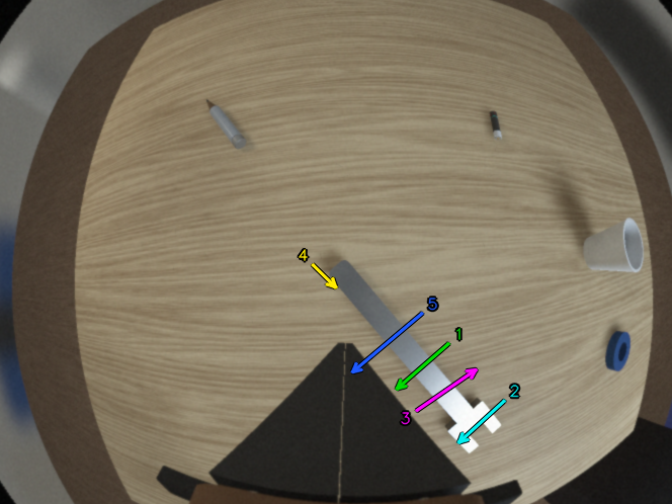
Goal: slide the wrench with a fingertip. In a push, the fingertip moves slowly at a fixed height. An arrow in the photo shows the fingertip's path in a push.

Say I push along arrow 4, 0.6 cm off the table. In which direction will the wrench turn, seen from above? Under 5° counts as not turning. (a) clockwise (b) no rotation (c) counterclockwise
b
